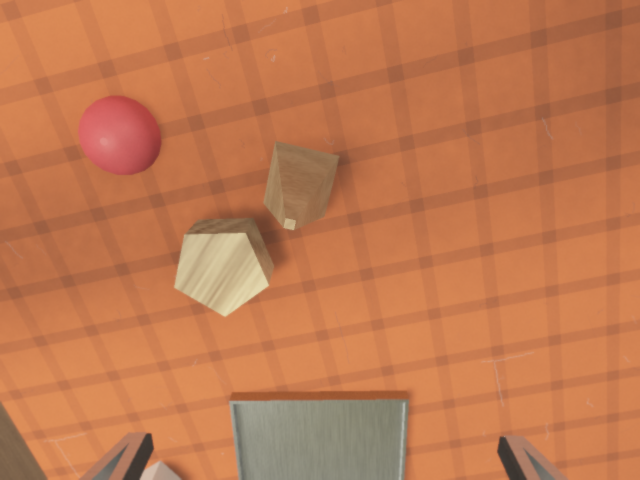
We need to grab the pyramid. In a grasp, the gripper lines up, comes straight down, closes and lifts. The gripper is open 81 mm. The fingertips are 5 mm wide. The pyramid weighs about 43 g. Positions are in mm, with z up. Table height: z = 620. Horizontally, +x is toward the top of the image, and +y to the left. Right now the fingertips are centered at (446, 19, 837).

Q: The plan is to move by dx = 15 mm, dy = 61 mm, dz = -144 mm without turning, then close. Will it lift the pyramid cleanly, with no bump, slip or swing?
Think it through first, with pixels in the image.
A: Open fingertips: (136, 206) and (287, 207)
Their height above the table: 73 mm
Way in: a finger hits the pyramid at (285, 219).
Answer: No.
